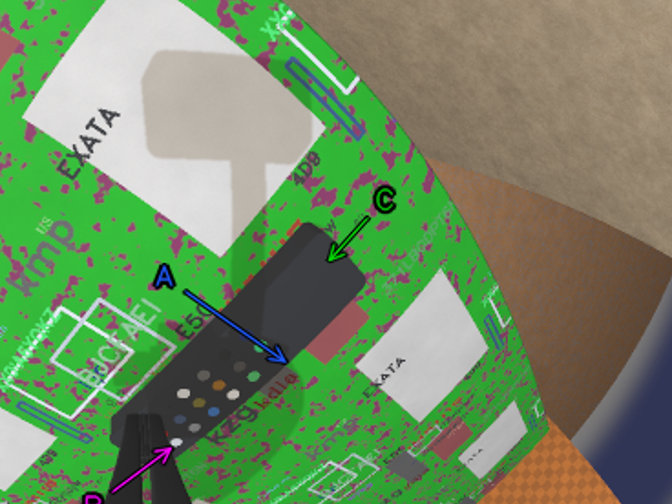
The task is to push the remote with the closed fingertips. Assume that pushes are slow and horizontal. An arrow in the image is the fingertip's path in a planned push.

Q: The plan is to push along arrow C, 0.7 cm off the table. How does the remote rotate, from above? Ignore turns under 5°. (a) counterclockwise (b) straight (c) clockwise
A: b
